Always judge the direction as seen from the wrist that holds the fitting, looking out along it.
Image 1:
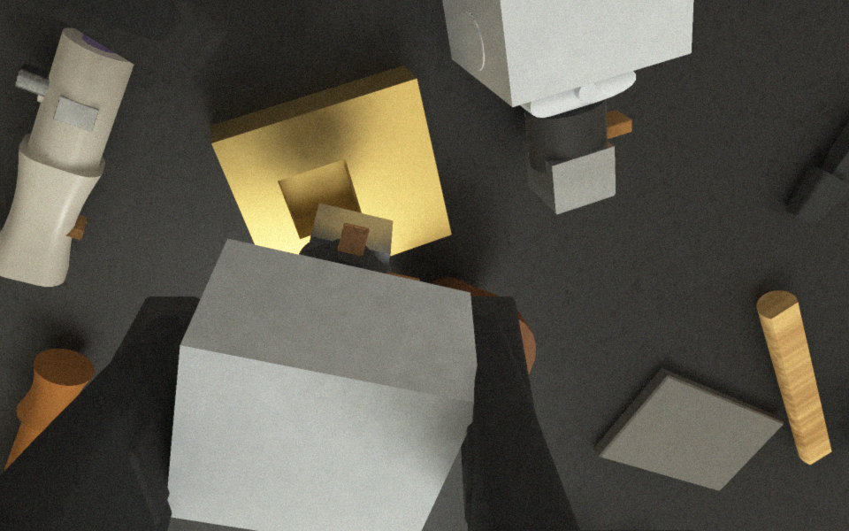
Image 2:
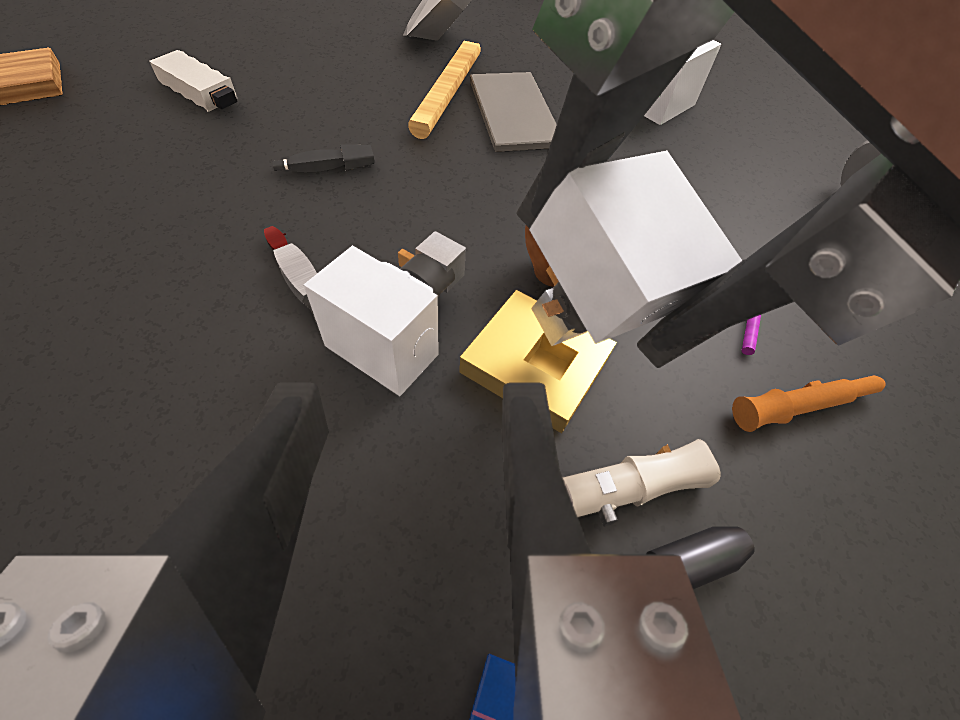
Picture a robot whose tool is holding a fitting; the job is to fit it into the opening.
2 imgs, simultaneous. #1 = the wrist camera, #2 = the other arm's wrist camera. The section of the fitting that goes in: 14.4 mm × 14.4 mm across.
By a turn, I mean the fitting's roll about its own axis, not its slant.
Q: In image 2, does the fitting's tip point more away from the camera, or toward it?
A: away

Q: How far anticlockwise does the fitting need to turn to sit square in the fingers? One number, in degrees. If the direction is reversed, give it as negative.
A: 16

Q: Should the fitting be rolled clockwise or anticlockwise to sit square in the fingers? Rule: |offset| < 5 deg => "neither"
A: anticlockwise
